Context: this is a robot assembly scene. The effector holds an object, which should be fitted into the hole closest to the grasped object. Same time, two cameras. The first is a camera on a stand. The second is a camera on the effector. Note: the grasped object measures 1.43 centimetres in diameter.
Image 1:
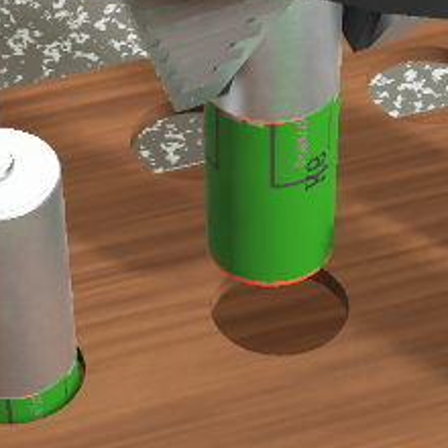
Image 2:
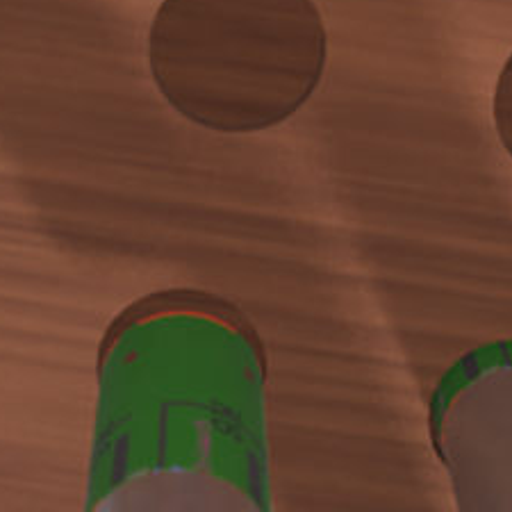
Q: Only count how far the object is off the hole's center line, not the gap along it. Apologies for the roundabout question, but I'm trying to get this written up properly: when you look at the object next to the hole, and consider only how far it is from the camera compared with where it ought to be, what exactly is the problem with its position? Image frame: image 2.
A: It's too close to the camera
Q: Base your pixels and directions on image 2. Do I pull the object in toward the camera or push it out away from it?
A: Push it out away from the camera, 2.7 mm.
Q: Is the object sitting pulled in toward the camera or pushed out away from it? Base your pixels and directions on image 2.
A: Pulled in toward the camera, 2.7 mm.
